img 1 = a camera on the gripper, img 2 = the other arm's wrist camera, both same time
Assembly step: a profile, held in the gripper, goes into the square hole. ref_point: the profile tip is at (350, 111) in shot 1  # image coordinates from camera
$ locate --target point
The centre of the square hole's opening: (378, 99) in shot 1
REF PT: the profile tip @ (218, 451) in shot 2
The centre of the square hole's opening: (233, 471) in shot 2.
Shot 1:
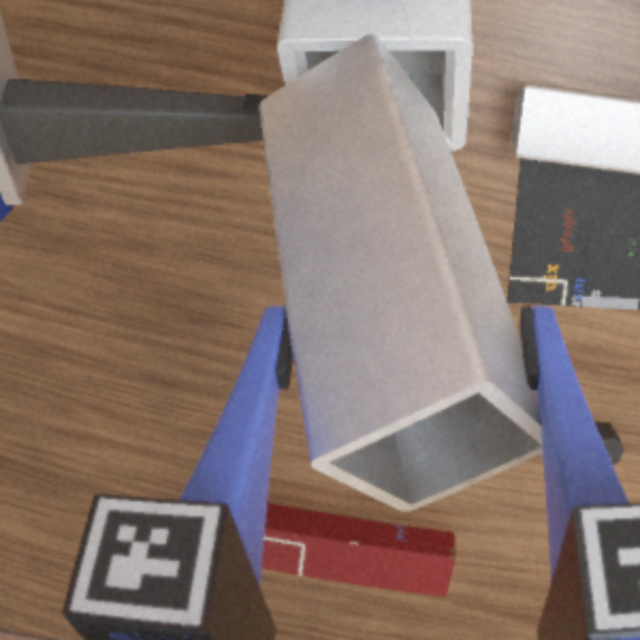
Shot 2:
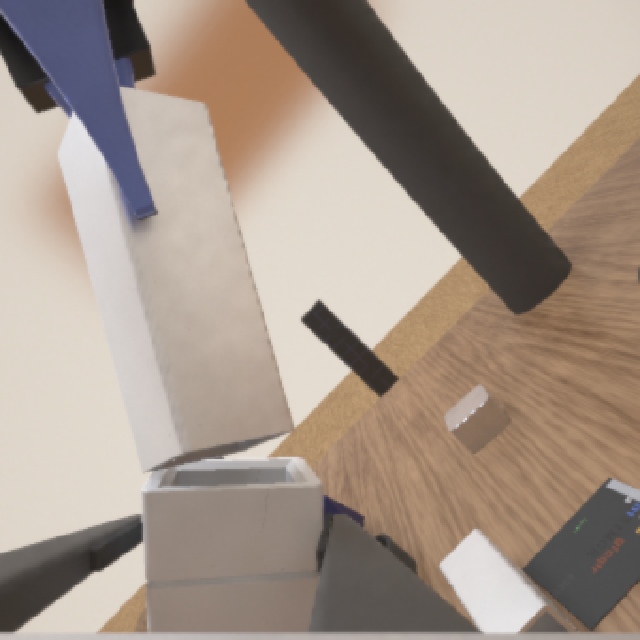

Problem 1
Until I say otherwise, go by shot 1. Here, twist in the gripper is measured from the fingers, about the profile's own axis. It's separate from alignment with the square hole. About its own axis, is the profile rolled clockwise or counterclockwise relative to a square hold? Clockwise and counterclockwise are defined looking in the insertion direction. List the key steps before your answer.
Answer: Across its tip, its midline runs from (295, 145) to (408, 76)
Square in the fingers, that would run from (283, 122) to (417, 101)
So it's rolled about 29° counterclockwise
Answer: Counterclockwise

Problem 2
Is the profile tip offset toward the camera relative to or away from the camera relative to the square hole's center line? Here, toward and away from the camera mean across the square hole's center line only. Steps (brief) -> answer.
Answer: Shot 1: tip at (350, 111), square hole at (378, 99)
Shot 2: tip at (218, 451), square hole at (233, 471)
Let g be the gap along the axis, d the offset away from shot 1's camera, and s the offset to the right in shot 1
s ≈ -6.0 mm
In shot 1 it looks 2.8 mm out along the axis: 0.79 g + 0.61 d + 0.01 s = 2.8
In shot 2 it looks -3.7 mm across the axis (right is positive): 1.0 d + 0.09 s = -3.7
Solving: g = 6.1 mm, d = -3.2 mm
Answer: Toward

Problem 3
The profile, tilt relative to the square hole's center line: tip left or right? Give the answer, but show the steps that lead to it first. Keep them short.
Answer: Tip at (350, 111)
50 mm back along its center line: (395, 285)
If it were straight, that would be at (338, 323)
The difference has a component of 54.9 px right
At about 5.45 px/mm, that's 54.9 / 5.45 = 10.1 mm
Its back end leans asin(10.1 / 50) = 12° that way, so its tip points left
Answer: Left

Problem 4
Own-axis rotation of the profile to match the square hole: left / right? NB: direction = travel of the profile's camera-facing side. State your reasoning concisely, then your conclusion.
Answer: Across its tip, its midline runs from (295, 145) to (408, 76)
Matched to the square hole, that would run from (283, 123) to (417, 100)
So it's rolled about 27° left
Answer: Right

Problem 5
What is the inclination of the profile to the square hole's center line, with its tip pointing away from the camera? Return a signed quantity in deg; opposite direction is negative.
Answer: 15

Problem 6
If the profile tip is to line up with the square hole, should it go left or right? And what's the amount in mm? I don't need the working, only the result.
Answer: 6.0 mm right

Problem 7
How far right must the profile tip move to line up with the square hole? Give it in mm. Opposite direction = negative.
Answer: 6.0

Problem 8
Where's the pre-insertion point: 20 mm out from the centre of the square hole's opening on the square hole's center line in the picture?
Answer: (375, 173)

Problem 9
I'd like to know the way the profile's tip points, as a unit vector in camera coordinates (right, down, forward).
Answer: [-0.23, -0.73, 0.65]

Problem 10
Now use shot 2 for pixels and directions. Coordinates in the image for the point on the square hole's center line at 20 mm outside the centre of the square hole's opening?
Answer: (232, 394)

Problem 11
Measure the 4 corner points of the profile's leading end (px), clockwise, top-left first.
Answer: (140, 474), (183, 452), (298, 428), (243, 451)

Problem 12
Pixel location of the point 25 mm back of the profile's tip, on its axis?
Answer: (192, 355)

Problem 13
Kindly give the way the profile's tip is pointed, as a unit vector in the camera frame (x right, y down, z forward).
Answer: [0.27, 0.96, -0.03]

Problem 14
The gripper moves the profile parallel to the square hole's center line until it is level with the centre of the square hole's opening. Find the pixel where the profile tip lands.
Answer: (218, 475)

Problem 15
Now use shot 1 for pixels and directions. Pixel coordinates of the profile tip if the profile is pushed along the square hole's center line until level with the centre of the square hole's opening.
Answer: (352, 89)

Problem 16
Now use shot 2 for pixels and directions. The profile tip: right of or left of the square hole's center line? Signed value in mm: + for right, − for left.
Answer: -3.8

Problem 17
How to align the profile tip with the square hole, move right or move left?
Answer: Right
